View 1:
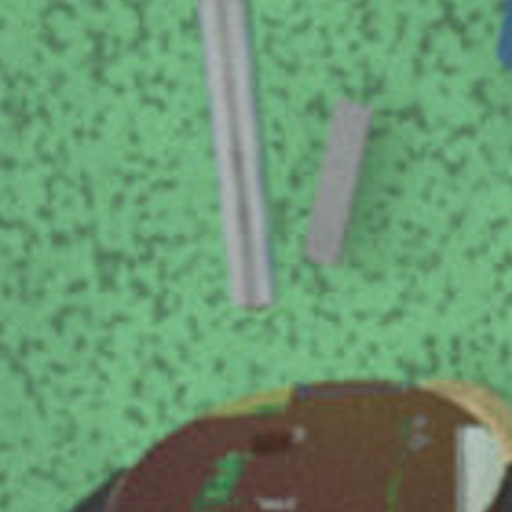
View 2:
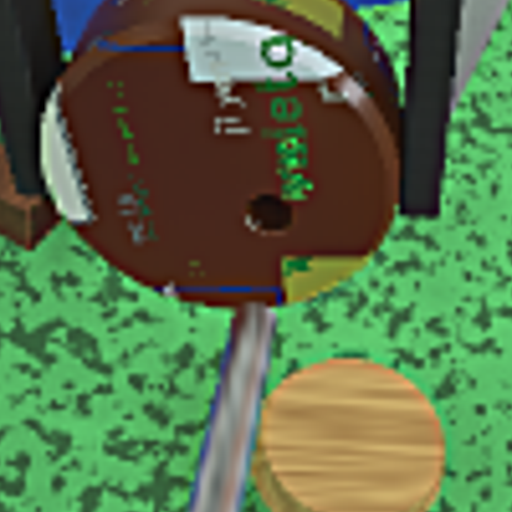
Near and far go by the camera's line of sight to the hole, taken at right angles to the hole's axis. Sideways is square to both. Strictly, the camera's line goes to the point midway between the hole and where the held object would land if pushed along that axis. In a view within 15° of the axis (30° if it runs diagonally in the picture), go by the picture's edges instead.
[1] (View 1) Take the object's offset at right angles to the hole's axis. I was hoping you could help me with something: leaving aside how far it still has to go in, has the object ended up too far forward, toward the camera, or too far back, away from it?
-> back
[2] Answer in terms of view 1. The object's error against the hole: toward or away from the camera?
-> Away
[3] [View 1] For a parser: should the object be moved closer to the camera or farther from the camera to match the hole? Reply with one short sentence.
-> It should be moved closer to the camera.
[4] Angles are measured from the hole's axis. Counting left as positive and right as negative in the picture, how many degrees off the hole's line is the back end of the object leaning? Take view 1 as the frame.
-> -2°
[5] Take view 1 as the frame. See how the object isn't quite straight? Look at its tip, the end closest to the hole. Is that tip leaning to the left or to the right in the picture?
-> Left
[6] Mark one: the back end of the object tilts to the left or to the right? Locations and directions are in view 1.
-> right
